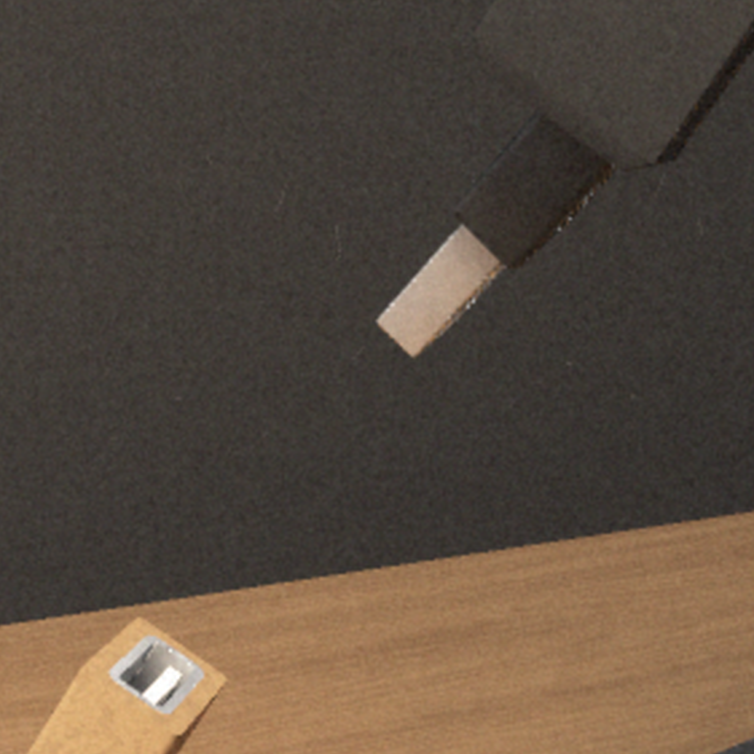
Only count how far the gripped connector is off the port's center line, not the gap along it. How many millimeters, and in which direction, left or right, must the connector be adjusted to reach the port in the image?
1.9 mm, left

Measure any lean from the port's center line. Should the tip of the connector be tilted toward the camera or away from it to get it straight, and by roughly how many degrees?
Toward the camera, 15°

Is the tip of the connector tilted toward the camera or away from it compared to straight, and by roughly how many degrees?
Away from the camera, 15°

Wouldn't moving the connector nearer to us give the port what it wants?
Yes

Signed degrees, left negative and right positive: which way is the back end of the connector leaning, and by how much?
+8°

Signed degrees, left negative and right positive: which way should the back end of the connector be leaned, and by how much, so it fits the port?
-8°
